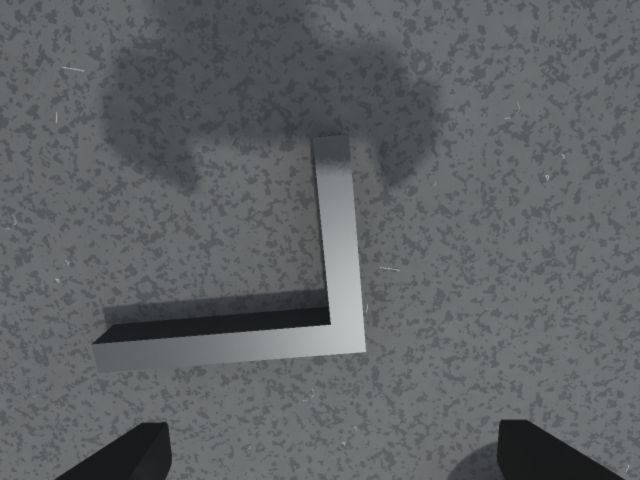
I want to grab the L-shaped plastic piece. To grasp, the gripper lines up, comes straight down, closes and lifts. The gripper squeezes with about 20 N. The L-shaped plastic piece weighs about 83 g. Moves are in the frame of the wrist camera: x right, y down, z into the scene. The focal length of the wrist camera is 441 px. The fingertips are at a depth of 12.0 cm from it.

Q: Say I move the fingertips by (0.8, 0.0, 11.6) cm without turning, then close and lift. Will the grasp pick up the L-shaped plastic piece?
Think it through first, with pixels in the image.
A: Open fingertips: (258, 342) and (424, 340)
Their height above the table: 1.2 cm
Way in: a finger hits the L-shaped plastic piece at (254, 360).
Answer: No.
